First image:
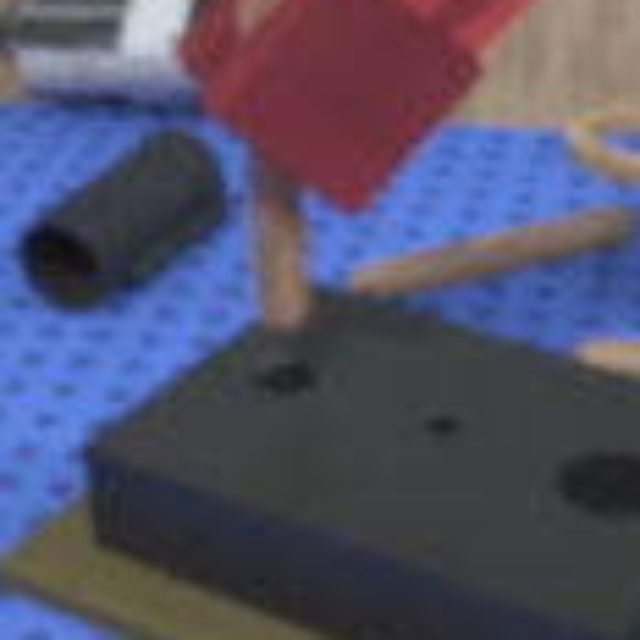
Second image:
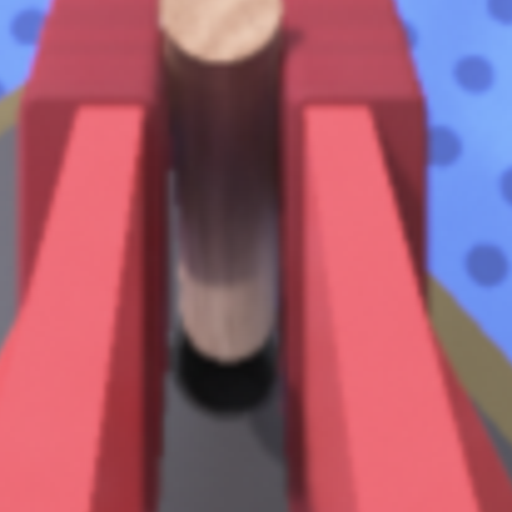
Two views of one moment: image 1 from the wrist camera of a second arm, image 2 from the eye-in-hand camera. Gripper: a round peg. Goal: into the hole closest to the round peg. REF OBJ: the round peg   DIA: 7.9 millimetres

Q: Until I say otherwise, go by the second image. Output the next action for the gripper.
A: It's lined up and straight, so slide it straight in.

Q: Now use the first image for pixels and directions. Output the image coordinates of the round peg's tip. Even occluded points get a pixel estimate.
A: (283, 328)

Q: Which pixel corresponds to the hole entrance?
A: (285, 374)

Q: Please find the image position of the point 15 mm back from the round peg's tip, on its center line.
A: (278, 236)

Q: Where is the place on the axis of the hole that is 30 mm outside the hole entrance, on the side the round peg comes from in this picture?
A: (274, 190)

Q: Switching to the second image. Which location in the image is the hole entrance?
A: (228, 357)

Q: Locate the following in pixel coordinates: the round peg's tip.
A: (228, 324)

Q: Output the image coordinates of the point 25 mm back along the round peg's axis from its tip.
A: (225, 202)

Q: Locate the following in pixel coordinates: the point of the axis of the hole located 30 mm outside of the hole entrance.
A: (229, 216)

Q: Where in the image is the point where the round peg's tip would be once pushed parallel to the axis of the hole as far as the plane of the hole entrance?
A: (228, 358)

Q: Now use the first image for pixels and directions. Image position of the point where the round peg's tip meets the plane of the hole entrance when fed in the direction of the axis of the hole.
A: (286, 374)
